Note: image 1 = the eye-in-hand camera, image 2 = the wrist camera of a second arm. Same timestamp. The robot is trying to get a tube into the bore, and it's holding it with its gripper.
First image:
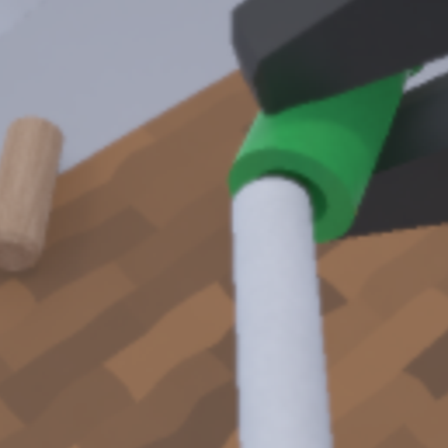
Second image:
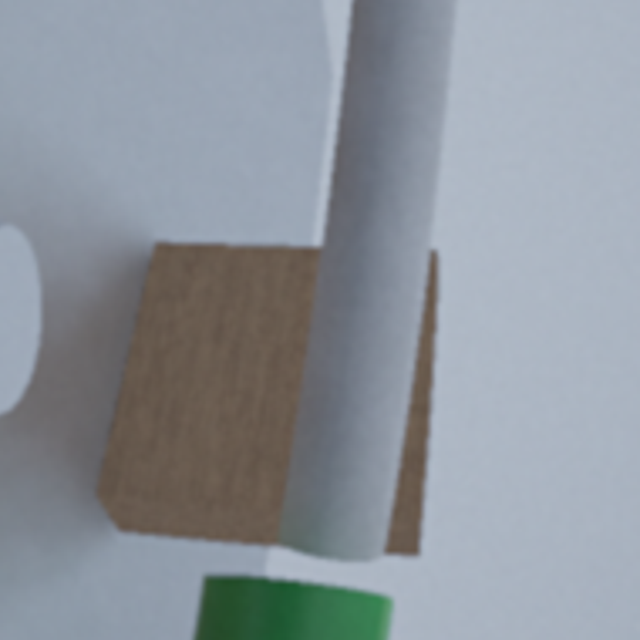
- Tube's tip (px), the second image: [330, 547]
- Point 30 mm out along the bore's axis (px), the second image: [346, 190]
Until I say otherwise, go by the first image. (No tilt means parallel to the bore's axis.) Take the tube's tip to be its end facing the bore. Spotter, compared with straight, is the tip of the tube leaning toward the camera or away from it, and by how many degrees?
Away from the camera, 8°
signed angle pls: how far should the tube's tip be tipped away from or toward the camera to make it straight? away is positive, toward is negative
-8°
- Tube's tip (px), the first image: [271, 206]
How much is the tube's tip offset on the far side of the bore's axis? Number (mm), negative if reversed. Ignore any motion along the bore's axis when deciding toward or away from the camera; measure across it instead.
-1.4
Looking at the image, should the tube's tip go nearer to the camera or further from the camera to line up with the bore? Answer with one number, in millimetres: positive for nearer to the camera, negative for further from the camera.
-1.4
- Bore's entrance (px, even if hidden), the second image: [298, 589]
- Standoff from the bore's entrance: 3.3 mm
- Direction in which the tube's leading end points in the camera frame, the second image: [-0.14, 0.99, -0.05]
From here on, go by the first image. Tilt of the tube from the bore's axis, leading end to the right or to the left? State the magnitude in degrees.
20° left
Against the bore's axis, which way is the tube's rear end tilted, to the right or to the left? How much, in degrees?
20° right
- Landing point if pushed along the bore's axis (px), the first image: [281, 183]
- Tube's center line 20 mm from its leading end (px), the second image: [374, 259]
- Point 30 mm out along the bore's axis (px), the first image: [179, 445]
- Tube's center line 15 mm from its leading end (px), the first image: [279, 327]
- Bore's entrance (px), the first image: [290, 197]
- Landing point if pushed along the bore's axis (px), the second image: [323, 594]
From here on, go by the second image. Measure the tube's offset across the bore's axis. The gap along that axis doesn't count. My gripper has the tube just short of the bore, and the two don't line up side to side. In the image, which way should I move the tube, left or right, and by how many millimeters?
Left, 1.8 mm
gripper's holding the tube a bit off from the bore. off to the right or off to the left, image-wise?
to the right
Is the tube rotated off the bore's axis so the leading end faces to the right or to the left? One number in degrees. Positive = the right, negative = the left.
-2
